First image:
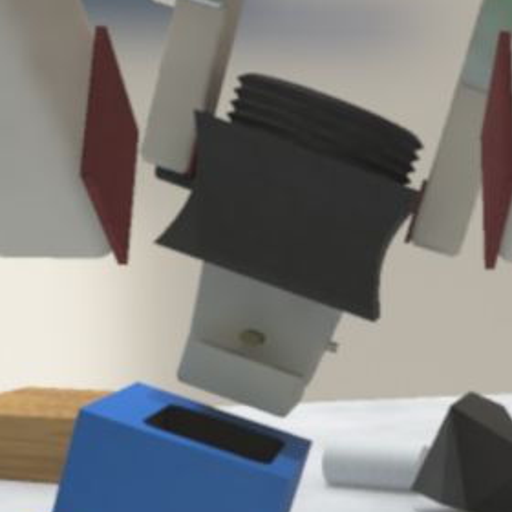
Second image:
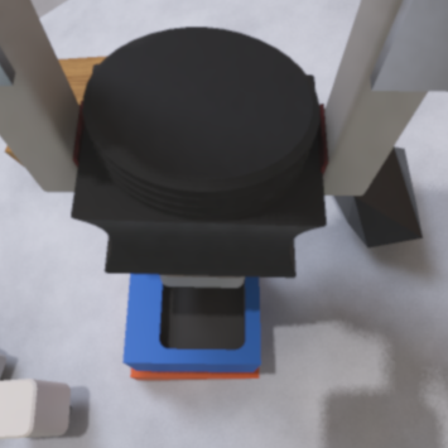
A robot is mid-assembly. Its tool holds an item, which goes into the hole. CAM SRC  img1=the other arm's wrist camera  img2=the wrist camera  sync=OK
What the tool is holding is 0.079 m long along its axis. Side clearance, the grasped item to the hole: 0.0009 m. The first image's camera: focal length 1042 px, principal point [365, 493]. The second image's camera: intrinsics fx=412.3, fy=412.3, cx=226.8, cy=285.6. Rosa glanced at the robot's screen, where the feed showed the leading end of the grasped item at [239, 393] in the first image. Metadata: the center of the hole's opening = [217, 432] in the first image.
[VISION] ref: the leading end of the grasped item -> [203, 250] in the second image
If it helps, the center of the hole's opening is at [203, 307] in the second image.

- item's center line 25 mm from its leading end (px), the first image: [268, 306]
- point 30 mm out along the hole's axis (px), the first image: [251, 320]
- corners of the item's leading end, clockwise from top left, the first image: [175, 380], [199, 371], [296, 405], [283, 419]
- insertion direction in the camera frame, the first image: [-0.31, 0.92, 0.24]
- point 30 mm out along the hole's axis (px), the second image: [201, 284]
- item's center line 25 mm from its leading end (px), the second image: [203, 219]
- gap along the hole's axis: 7 mm
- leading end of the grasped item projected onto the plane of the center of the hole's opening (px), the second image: [203, 257]
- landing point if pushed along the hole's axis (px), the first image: [231, 419]

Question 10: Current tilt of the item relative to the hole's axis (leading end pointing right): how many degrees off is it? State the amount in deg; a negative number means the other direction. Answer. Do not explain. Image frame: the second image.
-1

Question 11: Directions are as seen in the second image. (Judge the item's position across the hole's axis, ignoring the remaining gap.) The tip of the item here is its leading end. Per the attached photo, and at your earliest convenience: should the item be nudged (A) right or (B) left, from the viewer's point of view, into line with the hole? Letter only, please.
B

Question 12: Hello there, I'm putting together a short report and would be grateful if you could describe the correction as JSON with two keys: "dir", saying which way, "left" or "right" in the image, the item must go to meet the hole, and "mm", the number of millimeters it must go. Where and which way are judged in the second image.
{"dir": "left", "mm": 1}

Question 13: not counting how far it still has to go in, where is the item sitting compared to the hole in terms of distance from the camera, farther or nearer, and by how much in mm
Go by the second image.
farther, 21 mm

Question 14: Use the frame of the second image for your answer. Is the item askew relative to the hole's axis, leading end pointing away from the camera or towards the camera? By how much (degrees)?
2 degrees towards

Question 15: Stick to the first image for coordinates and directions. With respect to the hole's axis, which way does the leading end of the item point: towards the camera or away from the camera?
towards

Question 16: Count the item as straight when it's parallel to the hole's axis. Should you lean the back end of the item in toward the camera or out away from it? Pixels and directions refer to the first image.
toward
